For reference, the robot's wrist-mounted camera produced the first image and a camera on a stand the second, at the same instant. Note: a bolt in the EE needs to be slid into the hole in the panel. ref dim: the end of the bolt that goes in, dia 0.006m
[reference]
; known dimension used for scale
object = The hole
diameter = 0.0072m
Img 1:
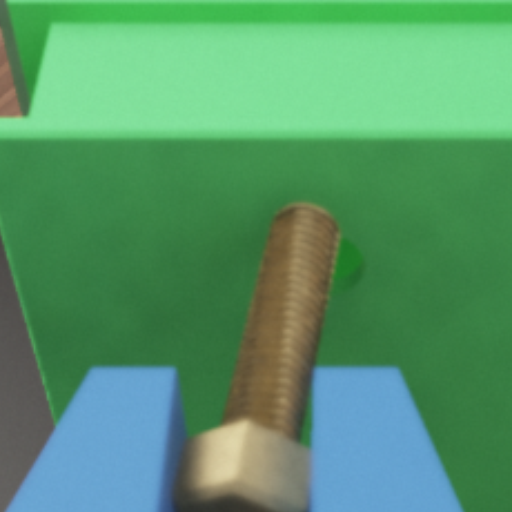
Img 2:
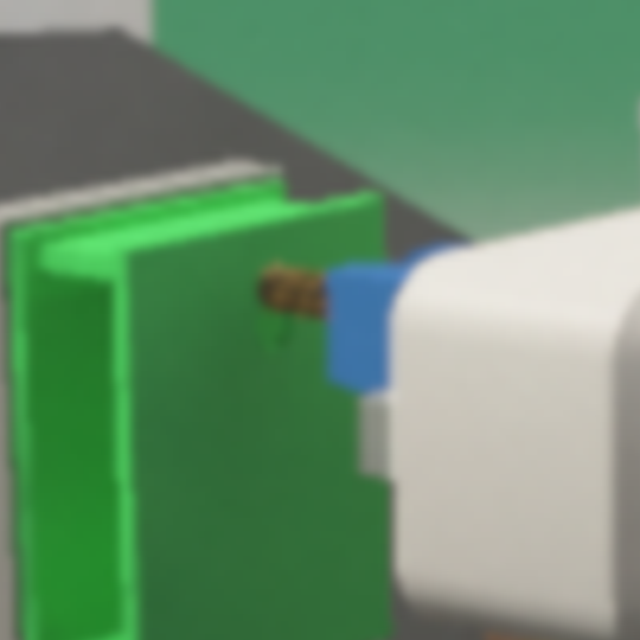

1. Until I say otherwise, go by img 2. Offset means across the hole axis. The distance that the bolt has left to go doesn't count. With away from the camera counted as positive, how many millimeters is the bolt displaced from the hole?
-3 mm
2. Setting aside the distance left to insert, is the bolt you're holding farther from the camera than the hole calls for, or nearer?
Nearer
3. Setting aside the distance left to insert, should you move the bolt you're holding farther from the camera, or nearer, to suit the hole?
Farther
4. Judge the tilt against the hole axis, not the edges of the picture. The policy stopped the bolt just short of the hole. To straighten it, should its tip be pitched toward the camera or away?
Its tip should be pitched toward the camera.
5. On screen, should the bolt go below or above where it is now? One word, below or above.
below
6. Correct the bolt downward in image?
Yes
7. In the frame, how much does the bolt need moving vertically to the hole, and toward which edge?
4 mm, toward the bottom edge
